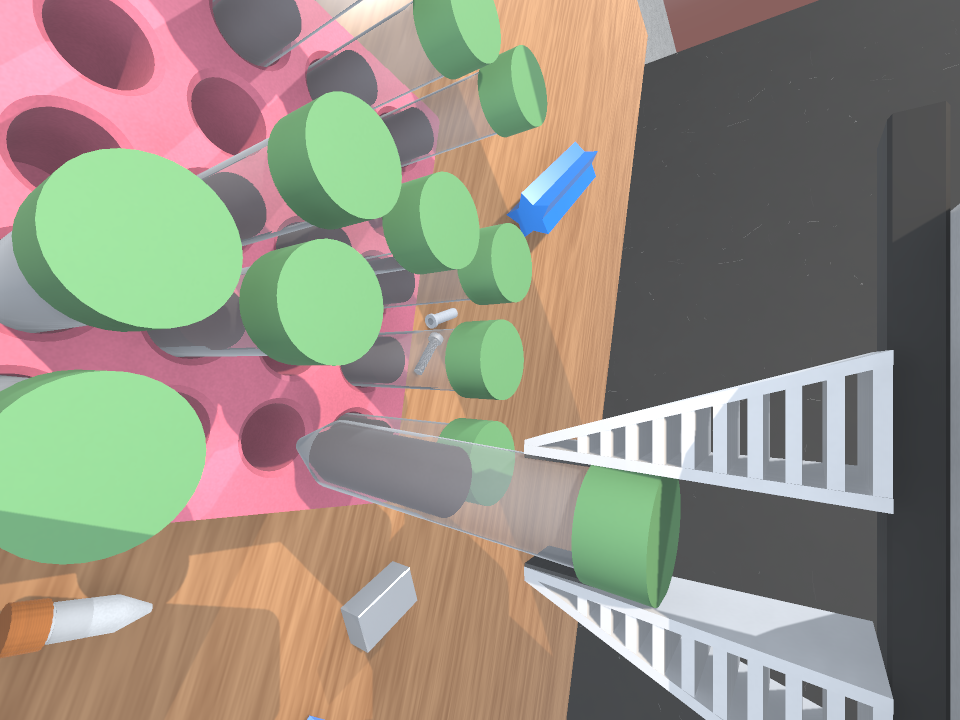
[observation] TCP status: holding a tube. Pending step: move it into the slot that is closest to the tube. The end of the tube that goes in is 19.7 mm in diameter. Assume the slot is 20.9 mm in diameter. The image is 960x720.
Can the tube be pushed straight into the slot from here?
Not yet. Tilt the tube's tail end 2° toward the top of the picture, pivoting on its tip. Shift the tube 0.8 mm toward the top of the picture and 6.6 mm nearer to the camera. Then slide it straight in.
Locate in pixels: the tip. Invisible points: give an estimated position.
(303, 444)
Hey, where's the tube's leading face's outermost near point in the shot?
(296, 443)
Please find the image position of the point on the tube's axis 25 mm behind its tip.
(355, 457)
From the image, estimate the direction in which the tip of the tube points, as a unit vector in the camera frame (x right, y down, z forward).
[-0.81, -0.04, 0.58]
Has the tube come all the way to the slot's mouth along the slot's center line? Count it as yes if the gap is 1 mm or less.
No
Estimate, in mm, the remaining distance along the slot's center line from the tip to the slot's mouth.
3.7 mm
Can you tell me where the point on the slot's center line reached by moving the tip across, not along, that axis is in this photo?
(285, 438)
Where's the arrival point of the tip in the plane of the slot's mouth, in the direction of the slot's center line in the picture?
(296, 443)
